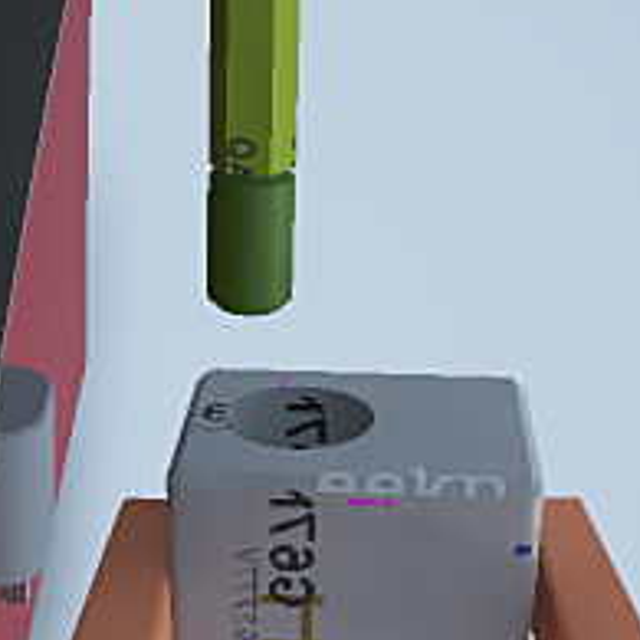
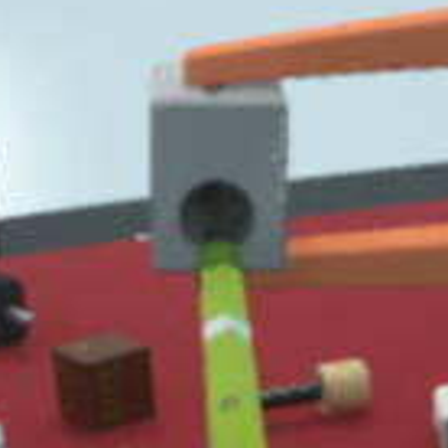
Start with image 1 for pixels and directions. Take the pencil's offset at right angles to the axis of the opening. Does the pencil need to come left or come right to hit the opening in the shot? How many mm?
Right, 5 mm

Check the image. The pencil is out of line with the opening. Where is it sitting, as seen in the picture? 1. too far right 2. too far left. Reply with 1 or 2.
2
